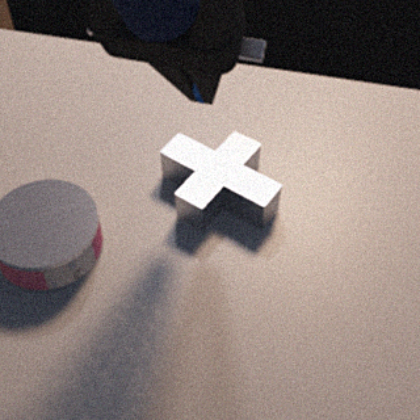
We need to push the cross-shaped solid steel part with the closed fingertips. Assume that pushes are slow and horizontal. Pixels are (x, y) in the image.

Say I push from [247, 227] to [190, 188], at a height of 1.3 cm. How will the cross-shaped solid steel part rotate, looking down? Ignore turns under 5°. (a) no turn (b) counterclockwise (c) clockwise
c
